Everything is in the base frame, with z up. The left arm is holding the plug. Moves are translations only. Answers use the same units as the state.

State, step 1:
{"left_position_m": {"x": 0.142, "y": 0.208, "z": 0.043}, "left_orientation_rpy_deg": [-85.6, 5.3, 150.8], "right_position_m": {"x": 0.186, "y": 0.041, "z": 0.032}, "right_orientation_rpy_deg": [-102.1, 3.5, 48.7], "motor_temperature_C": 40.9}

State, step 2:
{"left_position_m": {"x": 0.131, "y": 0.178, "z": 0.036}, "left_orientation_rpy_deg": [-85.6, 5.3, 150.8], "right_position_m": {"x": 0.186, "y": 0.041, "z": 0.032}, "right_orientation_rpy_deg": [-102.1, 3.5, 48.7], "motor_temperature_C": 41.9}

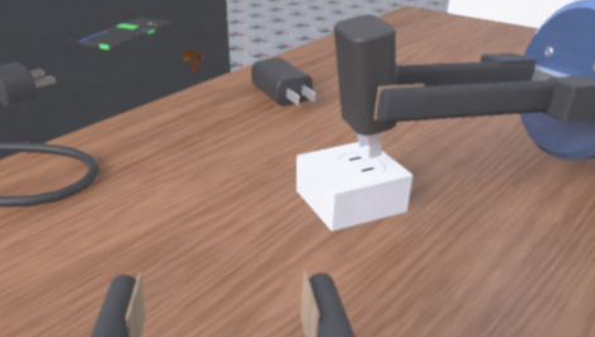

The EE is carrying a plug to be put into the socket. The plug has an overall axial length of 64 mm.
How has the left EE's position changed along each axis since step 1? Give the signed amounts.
{"x": -0.011, "y": -0.030, "z": -0.007}
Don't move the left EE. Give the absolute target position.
{"x": 0.131, "y": 0.178, "z": 0.036}
